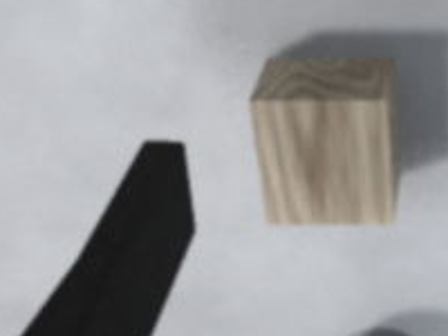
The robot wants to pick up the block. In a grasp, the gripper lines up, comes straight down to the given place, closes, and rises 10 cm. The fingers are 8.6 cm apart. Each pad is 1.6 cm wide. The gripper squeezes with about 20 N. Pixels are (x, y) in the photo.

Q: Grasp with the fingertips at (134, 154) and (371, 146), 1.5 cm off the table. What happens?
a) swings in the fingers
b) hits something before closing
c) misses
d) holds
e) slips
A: b
